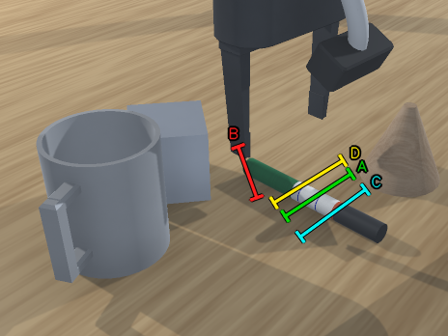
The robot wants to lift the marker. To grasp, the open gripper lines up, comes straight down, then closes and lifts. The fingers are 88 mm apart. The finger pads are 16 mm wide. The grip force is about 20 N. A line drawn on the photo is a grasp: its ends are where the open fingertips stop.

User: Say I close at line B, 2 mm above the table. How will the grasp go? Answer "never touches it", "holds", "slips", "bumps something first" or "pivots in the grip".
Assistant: slips
